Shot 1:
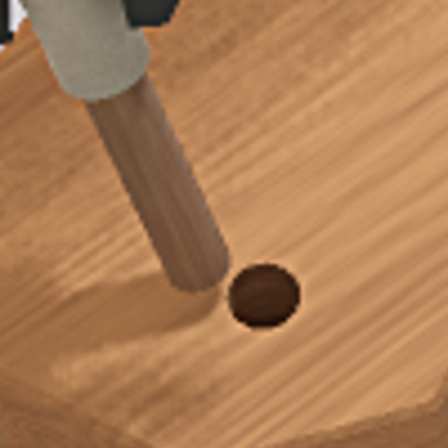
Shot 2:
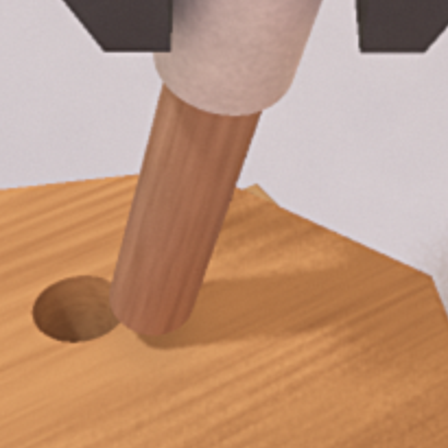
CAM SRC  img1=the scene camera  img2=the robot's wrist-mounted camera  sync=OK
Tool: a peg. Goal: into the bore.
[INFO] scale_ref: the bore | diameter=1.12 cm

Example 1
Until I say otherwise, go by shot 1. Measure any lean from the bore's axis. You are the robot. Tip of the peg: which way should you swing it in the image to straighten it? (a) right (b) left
b
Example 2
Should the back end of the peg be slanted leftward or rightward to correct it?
It should be slanted rightward.
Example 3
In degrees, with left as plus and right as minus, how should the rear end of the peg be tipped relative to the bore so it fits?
-9°
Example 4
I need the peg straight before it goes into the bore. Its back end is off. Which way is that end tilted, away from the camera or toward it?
Away from the camera.
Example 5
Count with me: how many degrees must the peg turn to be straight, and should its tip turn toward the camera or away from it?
16 degrees, away from the camera.
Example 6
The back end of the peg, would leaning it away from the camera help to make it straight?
No
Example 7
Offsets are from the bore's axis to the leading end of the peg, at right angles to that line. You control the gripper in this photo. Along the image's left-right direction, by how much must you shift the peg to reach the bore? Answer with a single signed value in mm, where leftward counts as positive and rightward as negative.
-8.4 mm
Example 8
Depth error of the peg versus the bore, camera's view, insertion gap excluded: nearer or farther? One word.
farther
